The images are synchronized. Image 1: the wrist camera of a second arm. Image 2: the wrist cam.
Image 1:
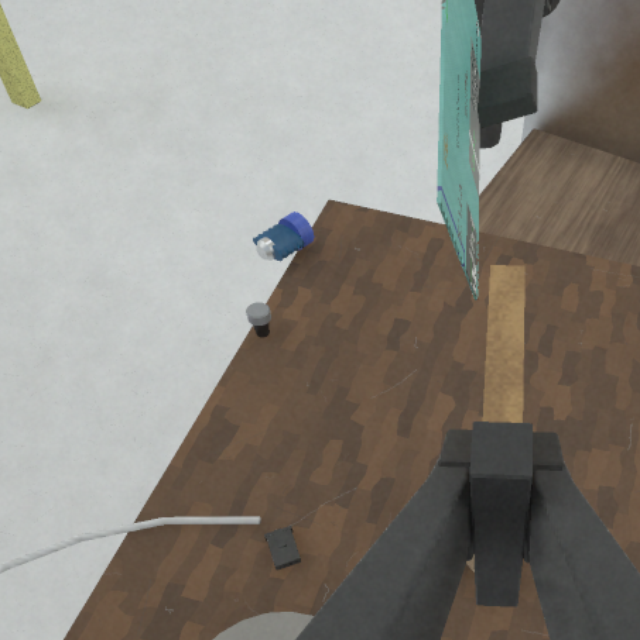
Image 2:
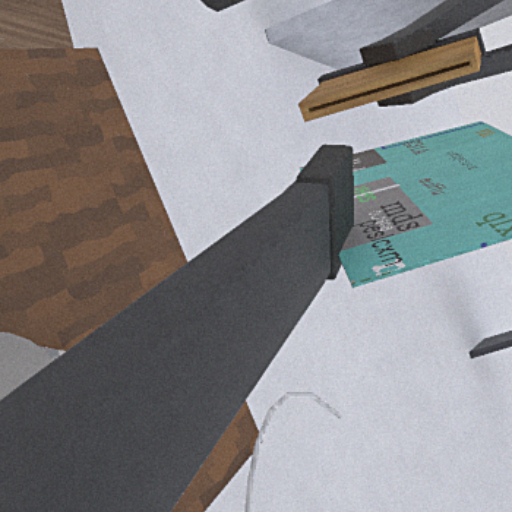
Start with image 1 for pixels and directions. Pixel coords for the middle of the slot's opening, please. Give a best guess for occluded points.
(504, 362)

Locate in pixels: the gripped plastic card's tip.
(460, 259)

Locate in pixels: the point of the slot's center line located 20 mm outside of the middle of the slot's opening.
(506, 295)

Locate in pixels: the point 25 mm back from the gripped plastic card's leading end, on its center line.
(462, 166)

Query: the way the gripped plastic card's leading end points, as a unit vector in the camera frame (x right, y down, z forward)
[-0.01, 0.98, -0.20]

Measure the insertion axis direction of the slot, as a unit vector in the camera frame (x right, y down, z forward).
[-0.05, 0.84, -0.53]

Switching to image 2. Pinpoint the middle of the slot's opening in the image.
(387, 87)

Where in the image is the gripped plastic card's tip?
(393, 144)

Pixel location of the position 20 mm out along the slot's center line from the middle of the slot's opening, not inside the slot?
(378, 101)

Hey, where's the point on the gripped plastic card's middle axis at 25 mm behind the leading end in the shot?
(415, 163)

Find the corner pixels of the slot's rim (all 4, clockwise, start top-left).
(310, 108), (465, 62), (466, 66), (312, 112)

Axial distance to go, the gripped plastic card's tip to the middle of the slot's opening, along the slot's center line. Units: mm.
29.5 mm

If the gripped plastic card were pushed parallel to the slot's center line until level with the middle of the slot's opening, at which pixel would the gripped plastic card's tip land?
(405, 119)

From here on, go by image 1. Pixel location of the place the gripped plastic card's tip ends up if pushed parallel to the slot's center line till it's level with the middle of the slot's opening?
(452, 355)

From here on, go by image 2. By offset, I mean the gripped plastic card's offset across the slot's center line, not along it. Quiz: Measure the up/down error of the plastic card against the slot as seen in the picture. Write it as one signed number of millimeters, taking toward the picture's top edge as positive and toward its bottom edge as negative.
-10.4 mm

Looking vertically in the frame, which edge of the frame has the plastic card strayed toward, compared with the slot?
The bottom edge

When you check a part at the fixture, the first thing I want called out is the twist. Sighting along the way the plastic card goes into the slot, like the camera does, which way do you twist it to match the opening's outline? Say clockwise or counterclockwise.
counterclockwise

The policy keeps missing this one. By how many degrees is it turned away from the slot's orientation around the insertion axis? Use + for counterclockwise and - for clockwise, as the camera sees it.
-7°

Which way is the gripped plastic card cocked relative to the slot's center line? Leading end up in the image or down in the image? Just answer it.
down

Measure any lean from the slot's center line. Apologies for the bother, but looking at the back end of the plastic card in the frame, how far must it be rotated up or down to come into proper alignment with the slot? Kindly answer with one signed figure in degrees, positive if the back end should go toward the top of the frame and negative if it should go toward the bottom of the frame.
-4°

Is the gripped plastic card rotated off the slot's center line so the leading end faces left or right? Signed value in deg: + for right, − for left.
-20

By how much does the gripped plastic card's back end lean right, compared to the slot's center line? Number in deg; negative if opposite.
20

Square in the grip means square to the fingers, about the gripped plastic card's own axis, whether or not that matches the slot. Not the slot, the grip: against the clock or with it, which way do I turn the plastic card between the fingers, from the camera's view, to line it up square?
with

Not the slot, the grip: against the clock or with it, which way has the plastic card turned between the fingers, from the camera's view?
against
